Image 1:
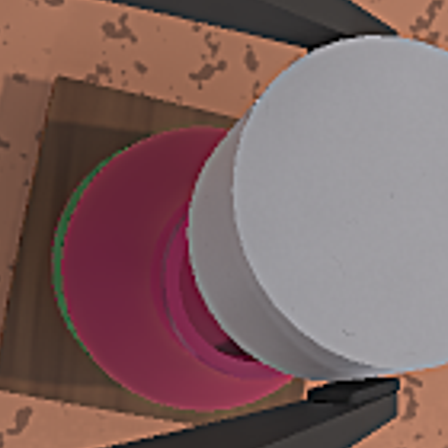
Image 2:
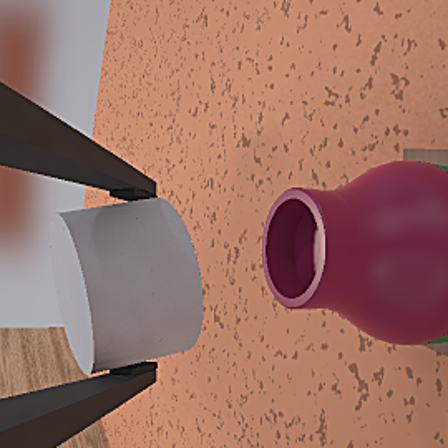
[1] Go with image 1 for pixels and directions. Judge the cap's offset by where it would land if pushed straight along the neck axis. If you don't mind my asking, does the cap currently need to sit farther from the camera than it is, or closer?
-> farther
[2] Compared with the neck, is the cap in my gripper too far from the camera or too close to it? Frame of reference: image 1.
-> It's too close to the camera.
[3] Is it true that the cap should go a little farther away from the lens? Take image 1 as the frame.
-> Yes
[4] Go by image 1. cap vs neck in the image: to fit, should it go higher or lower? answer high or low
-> low
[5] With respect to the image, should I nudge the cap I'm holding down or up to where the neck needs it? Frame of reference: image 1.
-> down
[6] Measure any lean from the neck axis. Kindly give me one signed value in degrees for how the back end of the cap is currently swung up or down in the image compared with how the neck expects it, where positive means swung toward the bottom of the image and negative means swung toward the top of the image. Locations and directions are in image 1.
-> -11°
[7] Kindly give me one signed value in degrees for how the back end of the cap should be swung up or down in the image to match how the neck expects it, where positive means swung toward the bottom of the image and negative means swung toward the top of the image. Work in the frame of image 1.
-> +11°
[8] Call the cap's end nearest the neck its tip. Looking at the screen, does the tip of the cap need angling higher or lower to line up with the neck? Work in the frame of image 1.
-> Higher
